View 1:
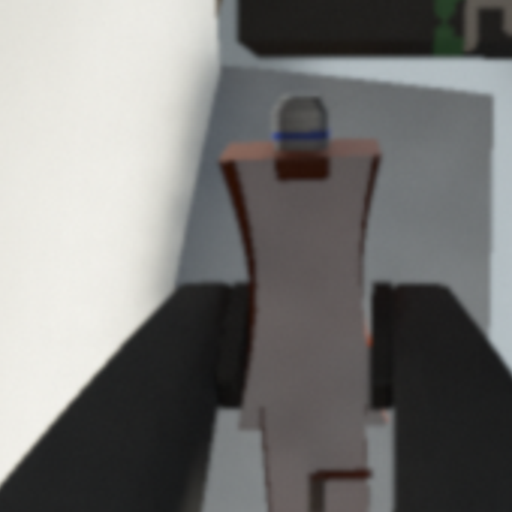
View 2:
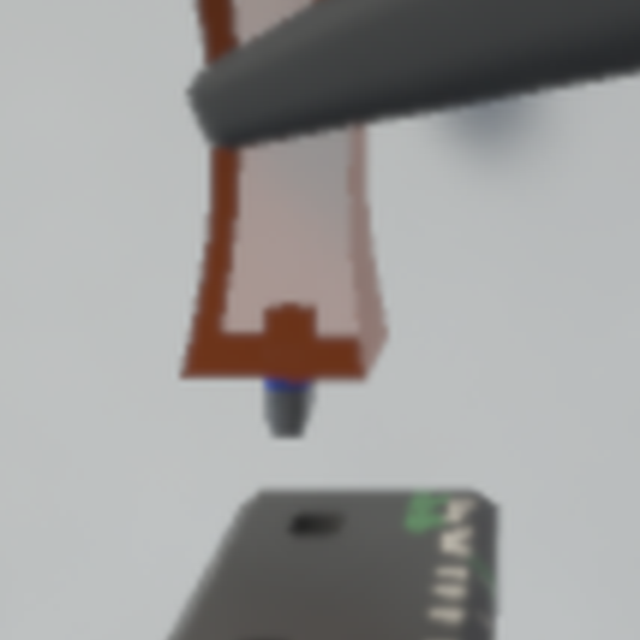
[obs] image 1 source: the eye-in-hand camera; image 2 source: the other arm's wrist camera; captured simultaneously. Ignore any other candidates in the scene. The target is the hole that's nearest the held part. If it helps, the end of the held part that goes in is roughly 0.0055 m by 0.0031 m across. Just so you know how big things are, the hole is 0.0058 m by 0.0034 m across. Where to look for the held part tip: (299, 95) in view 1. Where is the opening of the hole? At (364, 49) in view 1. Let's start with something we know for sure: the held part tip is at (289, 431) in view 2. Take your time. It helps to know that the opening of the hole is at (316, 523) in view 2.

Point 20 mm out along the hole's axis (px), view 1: (364, 252)
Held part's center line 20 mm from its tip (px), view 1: (307, 291)
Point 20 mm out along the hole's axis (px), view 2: (312, 213)
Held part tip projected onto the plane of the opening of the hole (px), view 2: (290, 498)
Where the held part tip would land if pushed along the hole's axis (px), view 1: (299, 48)

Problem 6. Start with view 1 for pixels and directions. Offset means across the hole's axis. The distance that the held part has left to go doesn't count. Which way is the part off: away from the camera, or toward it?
away

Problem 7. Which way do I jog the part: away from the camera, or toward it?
toward

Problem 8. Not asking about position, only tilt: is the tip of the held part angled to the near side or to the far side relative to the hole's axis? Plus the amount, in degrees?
2° to the far side

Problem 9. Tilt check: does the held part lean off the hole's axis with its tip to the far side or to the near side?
Far side

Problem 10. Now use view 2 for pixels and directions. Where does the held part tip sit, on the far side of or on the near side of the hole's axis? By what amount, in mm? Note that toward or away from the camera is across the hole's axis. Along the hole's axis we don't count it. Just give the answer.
6.5 mm to the far side

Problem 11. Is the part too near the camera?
No

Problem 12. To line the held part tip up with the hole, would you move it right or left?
Right

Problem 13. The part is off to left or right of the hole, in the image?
Left
